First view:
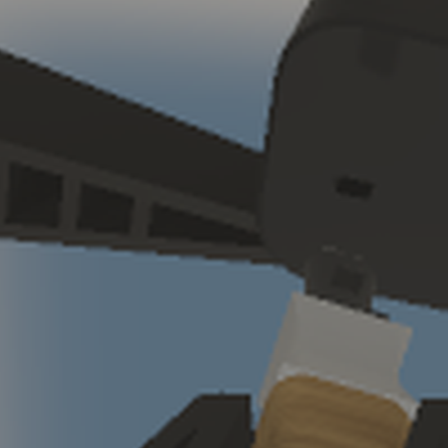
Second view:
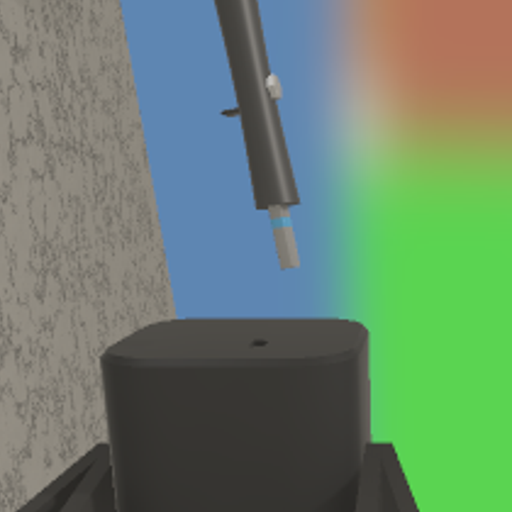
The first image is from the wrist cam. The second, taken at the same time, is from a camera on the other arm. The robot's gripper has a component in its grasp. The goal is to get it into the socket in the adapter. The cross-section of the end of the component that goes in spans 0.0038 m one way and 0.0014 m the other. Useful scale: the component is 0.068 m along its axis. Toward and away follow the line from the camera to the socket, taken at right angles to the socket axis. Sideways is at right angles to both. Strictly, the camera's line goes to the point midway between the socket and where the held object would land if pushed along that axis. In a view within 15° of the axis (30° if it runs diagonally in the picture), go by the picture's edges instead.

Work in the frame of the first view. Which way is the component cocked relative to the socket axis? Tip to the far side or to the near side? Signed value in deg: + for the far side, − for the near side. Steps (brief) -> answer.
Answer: If it were straight, the component would be seen about 25° from end-on
It's seen about 15° from end-on
Its back end leans 25 - 15 = 10° to the near side, so its tip points to the far side
=> 10

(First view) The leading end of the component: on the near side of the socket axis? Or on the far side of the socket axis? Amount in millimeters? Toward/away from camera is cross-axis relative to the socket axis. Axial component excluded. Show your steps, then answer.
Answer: The first view: tip at (341, 258), socket at (354, 188)
The second view: tip at (291, 267), socket at (258, 343)
Let g be the gap along the axis, d the offset away from the first view's camera, and s the offset to the right in the first view
s ≈ 1.0 mm
In the first view it looks 7.0 mm out along the axis: 0.39 g + 0.92 d - 0.01 s = 7.0
In the second view it looks 8.4 mm out along the axis: 0.98 g - 0.05 d + 0.17 s = 8.4
Solving: g = 8.6 mm, d = 4.0 mm
=> 4.0 mm to the far side

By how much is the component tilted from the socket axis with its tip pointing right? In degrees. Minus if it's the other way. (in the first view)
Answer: -4
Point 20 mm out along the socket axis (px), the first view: (326, 267)
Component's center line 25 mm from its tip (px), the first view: (336, 334)
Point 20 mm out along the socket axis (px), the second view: (248, 162)
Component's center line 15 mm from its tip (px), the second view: (262, 130)
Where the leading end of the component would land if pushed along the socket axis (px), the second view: (294, 342)
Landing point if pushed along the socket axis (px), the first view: (352, 225)
